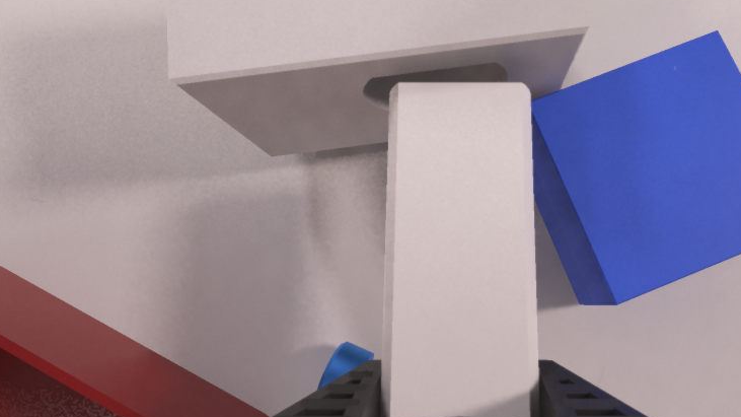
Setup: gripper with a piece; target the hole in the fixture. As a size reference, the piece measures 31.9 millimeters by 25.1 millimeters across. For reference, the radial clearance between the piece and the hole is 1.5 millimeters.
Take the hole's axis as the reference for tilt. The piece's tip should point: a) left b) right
a

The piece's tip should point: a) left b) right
a

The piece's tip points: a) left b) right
b

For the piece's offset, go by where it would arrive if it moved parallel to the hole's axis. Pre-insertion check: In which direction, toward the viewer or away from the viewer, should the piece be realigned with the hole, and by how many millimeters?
Away from the viewer, 6 mm

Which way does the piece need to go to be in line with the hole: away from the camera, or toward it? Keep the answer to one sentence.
It needs to go away from the camera.

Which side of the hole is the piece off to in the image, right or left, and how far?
Right, 5 mm

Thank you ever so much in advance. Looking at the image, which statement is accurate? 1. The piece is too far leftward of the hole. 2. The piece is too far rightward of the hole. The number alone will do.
2

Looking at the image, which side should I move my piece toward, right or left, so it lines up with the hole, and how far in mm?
Left, 5 mm
